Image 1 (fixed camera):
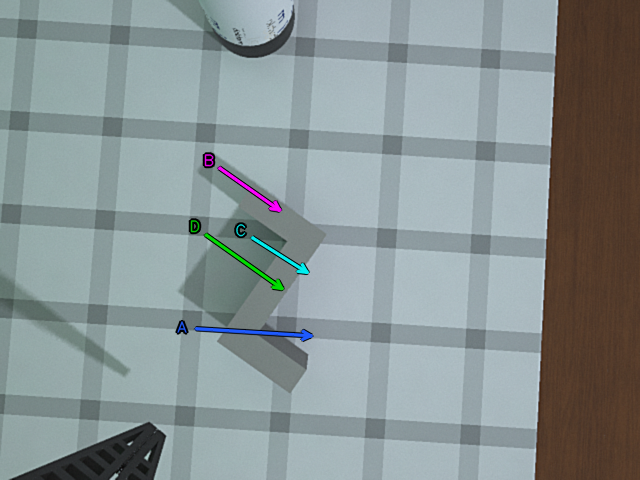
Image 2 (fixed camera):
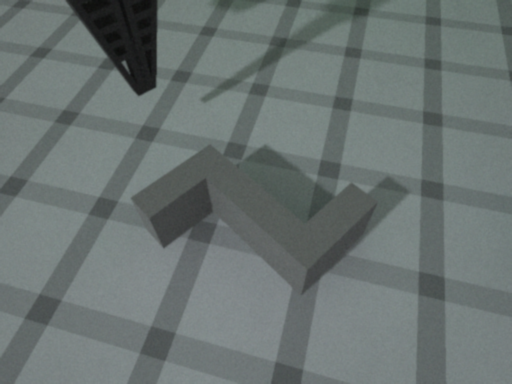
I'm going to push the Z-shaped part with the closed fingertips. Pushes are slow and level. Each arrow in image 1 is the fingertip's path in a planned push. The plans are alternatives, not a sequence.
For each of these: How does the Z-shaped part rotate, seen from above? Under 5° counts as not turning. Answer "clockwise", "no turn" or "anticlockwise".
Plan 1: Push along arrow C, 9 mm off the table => clockwise
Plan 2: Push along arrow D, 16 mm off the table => no turn
